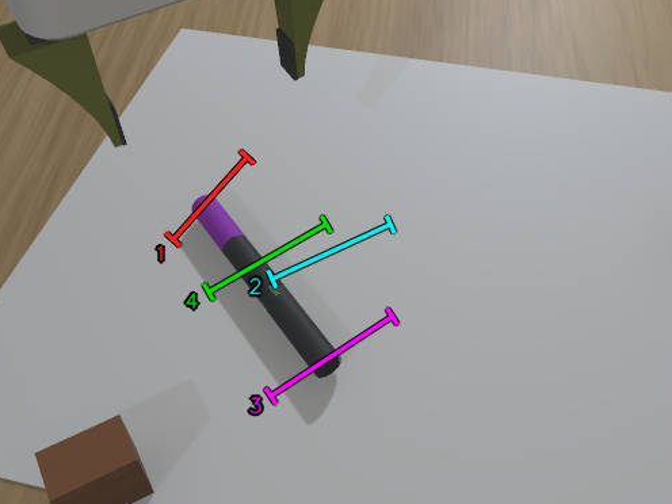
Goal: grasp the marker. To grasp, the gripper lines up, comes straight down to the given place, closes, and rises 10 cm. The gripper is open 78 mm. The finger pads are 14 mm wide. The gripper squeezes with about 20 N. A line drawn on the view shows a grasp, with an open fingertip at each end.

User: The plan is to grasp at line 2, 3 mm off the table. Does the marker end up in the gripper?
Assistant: No.
